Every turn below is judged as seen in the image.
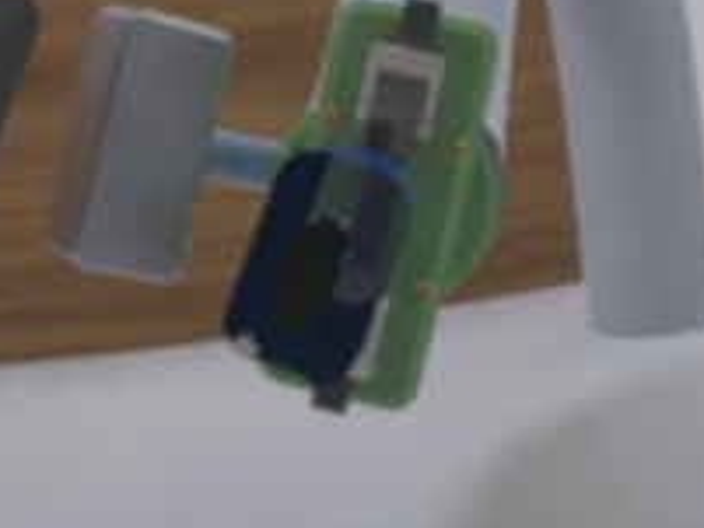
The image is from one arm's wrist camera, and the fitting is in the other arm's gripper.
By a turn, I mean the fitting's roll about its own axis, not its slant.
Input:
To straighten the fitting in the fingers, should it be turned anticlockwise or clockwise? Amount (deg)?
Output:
Anticlockwise, 7 degrees
